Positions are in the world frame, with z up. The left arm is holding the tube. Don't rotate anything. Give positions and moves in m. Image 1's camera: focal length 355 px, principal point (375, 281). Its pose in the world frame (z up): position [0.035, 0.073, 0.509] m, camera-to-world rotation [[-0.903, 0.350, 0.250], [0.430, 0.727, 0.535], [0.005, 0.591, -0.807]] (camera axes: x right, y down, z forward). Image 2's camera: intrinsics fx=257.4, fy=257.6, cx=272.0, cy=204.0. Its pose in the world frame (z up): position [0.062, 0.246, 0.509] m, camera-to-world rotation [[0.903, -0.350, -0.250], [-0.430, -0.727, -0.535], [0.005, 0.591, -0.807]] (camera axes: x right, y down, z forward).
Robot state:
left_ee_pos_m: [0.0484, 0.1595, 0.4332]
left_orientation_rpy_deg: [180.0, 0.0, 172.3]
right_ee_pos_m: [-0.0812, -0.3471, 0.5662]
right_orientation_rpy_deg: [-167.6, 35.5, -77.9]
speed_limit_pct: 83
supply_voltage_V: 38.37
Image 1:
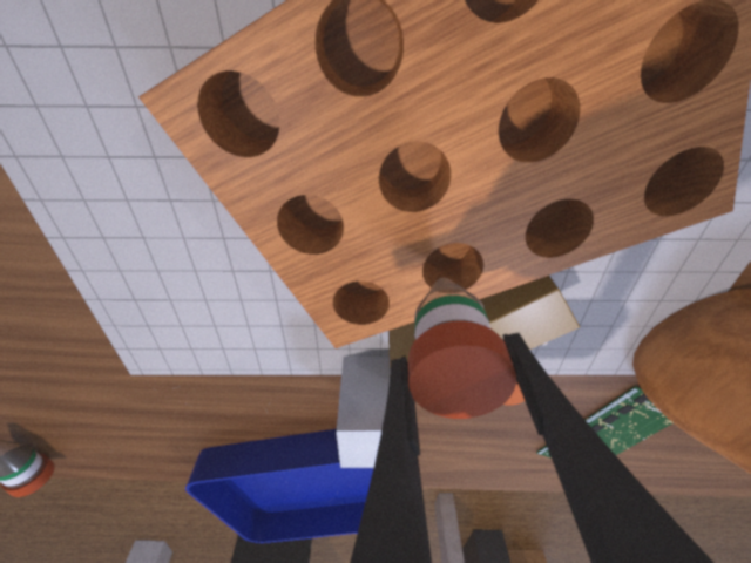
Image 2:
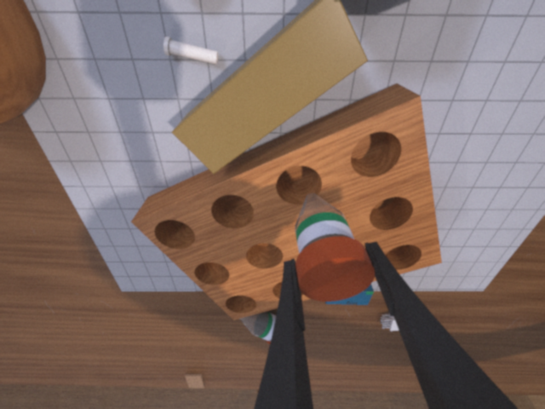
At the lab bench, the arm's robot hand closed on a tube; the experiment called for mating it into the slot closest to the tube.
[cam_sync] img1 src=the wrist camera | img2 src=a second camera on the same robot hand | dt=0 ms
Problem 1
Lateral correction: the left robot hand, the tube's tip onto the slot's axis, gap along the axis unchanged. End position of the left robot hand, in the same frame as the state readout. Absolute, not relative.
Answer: [0.0431, 0.1625, 0.4332]
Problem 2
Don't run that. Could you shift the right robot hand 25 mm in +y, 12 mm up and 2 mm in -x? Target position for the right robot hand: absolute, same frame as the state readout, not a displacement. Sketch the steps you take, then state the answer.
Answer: Now at [-0.0812, -0.3471, 0.5662]
Move by [-0.0020, 0.0250, 0.0120]
x: -0.0812 - 0.0020 = -0.0832
y: -0.3471 + 0.0250 = -0.3221
z: 0.5662 + 0.0120 = 0.5782
So: [-0.0832, -0.3221, 0.5782]
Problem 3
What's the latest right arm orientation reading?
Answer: [-167.6, 35.5, -77.9]
